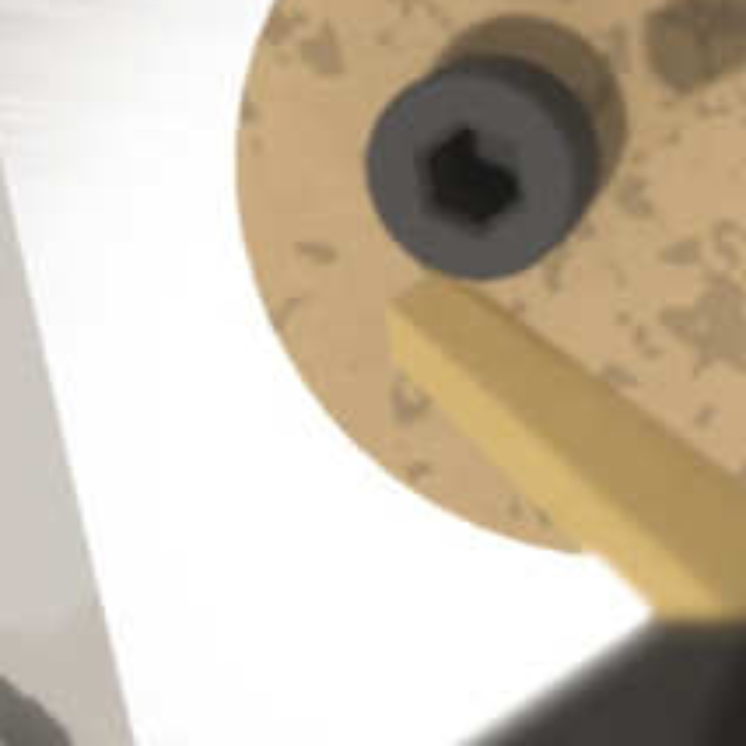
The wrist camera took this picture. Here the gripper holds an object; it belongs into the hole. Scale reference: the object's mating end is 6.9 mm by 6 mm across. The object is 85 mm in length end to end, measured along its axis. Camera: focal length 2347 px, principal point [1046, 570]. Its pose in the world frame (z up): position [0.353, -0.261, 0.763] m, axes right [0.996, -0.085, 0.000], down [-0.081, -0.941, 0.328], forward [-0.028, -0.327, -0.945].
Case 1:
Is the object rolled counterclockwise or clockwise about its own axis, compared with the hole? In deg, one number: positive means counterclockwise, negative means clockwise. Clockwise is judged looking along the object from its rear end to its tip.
-5

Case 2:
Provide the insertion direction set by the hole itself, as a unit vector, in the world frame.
[0.00, 0.00, -1.00]

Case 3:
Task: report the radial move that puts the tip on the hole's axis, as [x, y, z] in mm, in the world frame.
[-3.7, 4.6, 0.0]

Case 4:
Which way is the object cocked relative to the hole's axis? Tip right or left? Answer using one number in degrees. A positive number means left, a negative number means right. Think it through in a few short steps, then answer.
Tip at [438, 325]
50 mm back along its center line: [672, 526]
If it were straight, that would be at [137, 606]
The difference has a component of 510.4 px right
At about 24.08 px/mm, that's 510.4 / 24.08 = 21.2 mm
Its rear end leans asin(21.2 / 50) = 25° that way, so its tip points left
=> 25

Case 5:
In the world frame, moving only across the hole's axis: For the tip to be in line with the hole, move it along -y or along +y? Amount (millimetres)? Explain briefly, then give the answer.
Move right ≈ -4.1 mm, along [1.00, -0.09, 0.00]
Move toward the bottom of the picture ≈ -4.3 mm, along [-0.09, -1.00, 0.00]
y: -4.1 × -0.09 + -4.3 × -1.0 = 4.7 mm
=> 4.7 mm +y

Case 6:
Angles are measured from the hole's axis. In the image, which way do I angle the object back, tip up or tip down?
Tip up

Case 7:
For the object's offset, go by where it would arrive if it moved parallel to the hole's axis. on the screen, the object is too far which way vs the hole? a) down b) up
a

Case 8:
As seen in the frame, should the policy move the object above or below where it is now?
Above

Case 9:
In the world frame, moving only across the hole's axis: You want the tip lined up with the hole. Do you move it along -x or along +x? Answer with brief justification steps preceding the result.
Move right ≈ -4.1 mm, along [1.00, -0.09, 0.00]
Move toward the bottom of the picture ≈ -4.3 mm, along [-0.09, -1.00, 0.00]
x: -4.1 × 1.0 + -4.3 × -0.09 = -3.7 mm
=> -x

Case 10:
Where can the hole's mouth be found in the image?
[470, 177]

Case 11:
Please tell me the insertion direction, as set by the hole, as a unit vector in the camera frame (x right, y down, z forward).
[0.00, -0.33, 0.94]

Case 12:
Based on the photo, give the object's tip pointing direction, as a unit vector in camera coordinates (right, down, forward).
[-0.42, -0.26, 0.87]

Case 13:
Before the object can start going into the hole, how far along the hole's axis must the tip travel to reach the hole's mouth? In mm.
27.6 mm

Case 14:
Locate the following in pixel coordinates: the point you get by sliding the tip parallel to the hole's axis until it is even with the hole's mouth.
[532, 237]
